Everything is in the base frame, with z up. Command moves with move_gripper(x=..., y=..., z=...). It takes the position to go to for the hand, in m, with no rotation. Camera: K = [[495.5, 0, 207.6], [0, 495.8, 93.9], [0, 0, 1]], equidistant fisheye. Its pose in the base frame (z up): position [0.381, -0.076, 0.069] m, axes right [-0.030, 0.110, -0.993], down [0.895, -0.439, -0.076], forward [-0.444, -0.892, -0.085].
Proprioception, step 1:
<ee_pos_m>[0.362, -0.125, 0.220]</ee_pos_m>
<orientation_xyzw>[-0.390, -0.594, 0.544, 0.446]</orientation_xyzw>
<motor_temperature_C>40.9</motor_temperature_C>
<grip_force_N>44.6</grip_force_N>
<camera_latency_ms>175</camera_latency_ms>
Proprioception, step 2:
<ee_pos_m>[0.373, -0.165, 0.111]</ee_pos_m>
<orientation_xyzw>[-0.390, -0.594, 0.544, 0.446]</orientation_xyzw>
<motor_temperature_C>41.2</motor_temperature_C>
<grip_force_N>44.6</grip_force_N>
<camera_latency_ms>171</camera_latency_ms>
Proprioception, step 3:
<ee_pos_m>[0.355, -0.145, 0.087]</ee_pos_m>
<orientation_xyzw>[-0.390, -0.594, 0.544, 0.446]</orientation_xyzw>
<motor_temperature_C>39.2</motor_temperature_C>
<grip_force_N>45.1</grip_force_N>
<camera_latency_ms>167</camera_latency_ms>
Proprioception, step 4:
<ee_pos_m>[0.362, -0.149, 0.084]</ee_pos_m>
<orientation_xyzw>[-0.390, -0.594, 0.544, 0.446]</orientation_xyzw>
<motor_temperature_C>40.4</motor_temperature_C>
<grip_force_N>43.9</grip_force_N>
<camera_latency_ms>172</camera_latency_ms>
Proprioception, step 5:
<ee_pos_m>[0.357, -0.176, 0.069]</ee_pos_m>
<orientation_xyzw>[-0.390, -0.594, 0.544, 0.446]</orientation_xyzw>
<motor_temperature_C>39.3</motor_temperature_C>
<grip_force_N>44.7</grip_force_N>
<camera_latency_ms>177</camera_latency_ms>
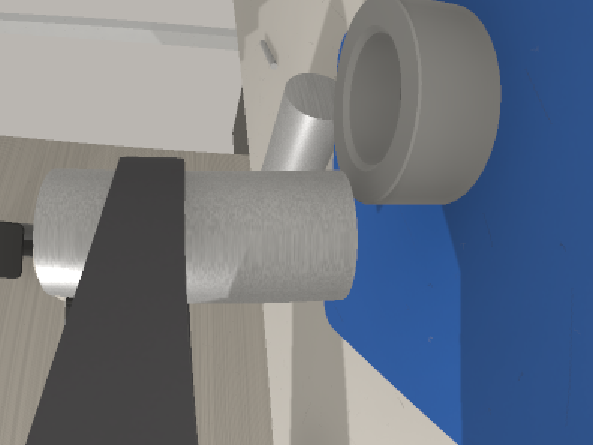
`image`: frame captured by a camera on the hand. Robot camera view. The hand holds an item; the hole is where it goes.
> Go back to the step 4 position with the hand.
move_gripper(x=0.362, y=-0.149, z=0.084)
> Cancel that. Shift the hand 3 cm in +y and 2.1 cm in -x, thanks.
move_gripper(x=0.336, y=-0.146, z=0.069)
